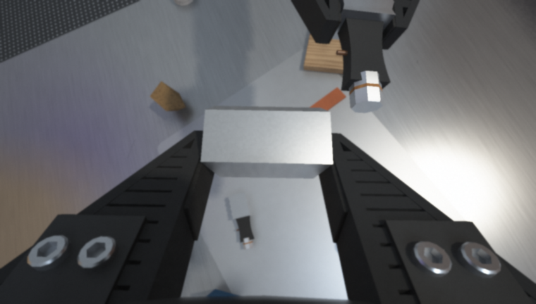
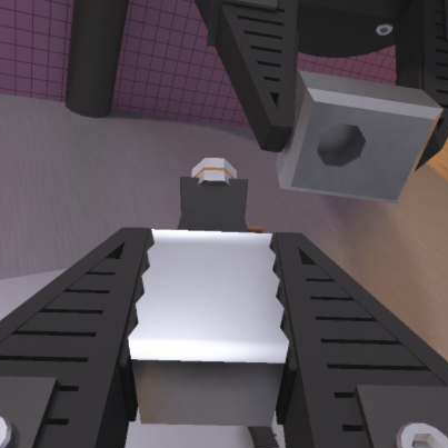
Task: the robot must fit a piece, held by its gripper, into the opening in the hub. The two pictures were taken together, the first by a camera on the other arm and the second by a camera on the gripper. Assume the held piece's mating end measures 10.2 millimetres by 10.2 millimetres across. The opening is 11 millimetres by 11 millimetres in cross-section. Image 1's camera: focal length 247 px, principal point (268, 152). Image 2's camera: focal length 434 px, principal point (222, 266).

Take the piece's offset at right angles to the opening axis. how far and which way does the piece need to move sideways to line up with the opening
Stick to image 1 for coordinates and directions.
26.9 mm left

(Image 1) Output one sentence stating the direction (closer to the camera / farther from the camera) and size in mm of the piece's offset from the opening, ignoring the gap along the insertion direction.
The piece is 15.5 mm farther from the camera.
